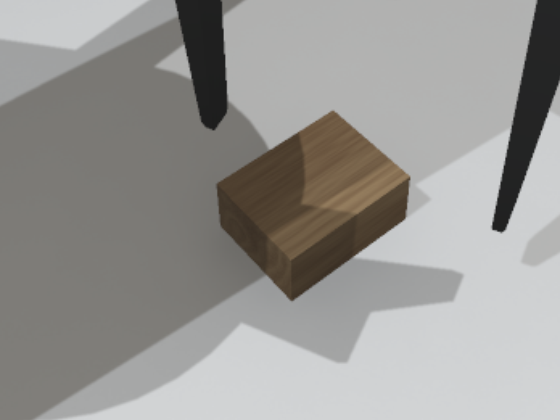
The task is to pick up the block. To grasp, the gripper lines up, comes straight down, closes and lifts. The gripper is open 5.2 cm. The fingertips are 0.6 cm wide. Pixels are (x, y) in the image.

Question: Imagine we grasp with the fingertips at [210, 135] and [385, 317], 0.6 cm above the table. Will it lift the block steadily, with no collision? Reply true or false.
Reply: true
